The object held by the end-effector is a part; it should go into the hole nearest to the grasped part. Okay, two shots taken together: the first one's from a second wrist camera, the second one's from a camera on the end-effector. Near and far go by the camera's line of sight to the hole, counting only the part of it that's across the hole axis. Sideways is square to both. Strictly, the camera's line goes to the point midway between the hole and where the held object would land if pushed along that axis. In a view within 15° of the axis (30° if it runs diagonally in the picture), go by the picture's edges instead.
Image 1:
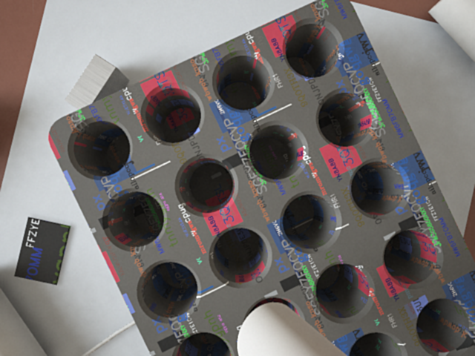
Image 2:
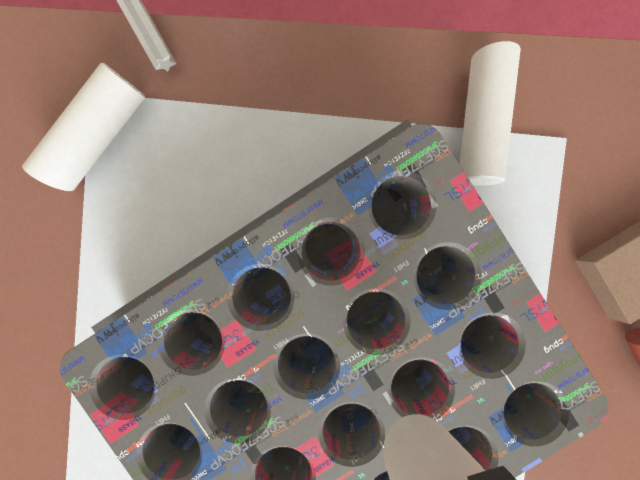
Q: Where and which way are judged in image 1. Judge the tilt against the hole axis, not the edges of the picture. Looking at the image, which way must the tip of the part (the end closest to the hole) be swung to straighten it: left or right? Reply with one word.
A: right

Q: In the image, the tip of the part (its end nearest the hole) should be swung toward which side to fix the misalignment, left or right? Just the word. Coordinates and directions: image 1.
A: right

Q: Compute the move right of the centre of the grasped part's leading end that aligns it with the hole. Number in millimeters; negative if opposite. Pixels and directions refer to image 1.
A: 3.4

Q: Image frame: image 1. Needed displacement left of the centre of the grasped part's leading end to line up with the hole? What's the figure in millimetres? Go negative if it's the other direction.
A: -3.4

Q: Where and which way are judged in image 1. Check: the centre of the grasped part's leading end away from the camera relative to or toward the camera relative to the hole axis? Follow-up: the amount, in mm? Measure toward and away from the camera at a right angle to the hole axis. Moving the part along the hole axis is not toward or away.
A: 12.4 mm toward

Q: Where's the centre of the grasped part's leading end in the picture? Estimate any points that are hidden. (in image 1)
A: (268, 336)

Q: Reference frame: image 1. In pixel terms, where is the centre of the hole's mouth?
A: (274, 327)

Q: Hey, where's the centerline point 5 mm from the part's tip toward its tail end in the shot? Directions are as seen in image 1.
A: (275, 344)

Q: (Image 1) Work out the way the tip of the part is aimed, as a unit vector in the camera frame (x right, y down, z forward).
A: [-0.33, 0.03, 0.94]

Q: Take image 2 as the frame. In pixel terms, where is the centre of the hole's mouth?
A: (421, 390)

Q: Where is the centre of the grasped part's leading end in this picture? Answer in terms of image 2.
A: (419, 454)

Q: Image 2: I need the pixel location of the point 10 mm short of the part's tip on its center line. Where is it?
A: (428, 469)

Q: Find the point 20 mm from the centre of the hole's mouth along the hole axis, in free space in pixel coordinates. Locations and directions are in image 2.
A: (441, 422)

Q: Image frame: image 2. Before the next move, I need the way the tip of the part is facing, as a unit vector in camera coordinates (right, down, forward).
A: [0.06, 0.27, 0.96]

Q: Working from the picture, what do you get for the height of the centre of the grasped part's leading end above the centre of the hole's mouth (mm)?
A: 24.7

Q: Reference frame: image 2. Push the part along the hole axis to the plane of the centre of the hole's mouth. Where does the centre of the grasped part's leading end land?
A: (399, 408)

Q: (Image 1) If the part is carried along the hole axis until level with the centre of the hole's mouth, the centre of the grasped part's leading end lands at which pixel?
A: (260, 304)

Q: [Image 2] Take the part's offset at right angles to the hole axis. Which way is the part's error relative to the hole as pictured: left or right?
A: Left

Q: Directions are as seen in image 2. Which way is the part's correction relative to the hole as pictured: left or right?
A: Right

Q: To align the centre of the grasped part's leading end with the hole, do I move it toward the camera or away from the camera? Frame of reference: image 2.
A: toward

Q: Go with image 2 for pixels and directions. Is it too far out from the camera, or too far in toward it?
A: Too far out from the camera, 2.5 mm.
